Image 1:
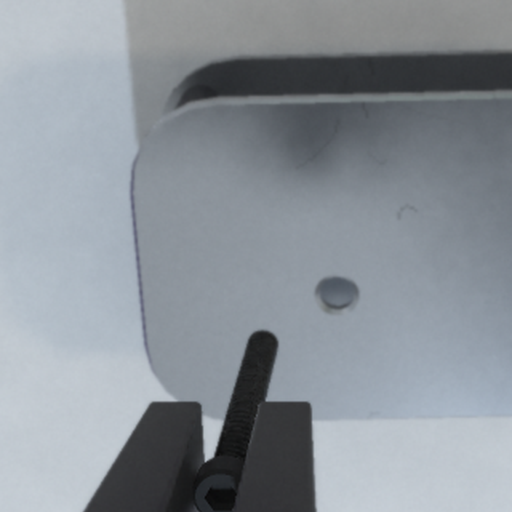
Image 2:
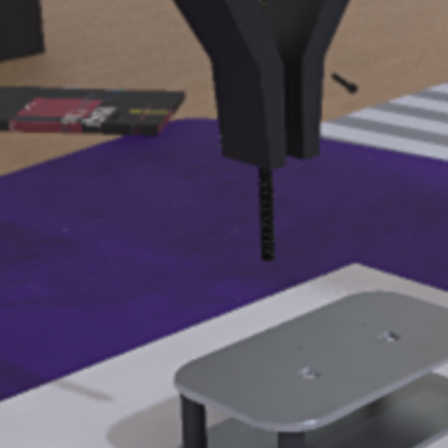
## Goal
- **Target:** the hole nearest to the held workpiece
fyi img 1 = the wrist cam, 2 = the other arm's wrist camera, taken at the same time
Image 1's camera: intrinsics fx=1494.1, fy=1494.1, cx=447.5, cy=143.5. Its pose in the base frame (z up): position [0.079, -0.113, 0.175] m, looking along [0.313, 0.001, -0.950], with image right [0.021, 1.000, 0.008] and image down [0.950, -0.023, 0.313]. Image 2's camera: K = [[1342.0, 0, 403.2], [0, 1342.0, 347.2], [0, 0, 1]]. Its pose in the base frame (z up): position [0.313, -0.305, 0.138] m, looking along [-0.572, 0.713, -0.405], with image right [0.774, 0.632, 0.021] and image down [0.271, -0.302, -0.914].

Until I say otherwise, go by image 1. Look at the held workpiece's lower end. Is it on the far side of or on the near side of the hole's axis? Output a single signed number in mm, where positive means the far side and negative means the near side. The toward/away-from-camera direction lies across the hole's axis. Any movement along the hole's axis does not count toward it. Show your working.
Image 1: tip at (263, 343), hole at (337, 295)
Image 2: tip at (268, 259), hole at (309, 372)
Let g be the gap along the axis, d the offset away from image 1's camera, and s the offset to the right in image 1
s ≈ -6.3 mm
In image 1 it looks 5.4 mm out along the axis: 0.41 g + 0.91 d + 0.04 s = 5.4
In image 2 it looks 22.1 mm out along the axis: 0.91 g - 0.35 d + 0.24 s = 22.1
Solving: g = 24.2 mm, d = -4.7 mm
Final answer: -4.7
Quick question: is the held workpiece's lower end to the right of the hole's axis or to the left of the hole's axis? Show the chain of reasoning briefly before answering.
Tip at (263, 343), hole at (337, 295)
Gap along the axis ≈ 24.2 mm
Pushed straight in, it lands at (287, 245)
Its miss has a component of 58.1 px left
Scale that way ≈ 9.17 px/mm
Offset = 58.1 / 9.17 = 6.3 mm
Final answer: Left
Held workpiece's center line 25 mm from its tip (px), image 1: (225, 484)
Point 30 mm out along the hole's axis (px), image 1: (316, 429)
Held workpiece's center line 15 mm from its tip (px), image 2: (265, 184)
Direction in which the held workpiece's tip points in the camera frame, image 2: [-0.01, 0.91, 0.41]
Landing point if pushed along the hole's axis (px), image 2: (270, 372)
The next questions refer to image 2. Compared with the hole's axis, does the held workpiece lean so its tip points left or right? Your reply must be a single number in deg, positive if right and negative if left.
0
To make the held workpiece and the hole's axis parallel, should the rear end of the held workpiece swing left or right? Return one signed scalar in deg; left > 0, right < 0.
0
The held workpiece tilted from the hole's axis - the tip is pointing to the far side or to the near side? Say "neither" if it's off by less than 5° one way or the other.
neither
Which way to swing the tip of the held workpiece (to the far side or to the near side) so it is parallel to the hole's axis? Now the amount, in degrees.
0°
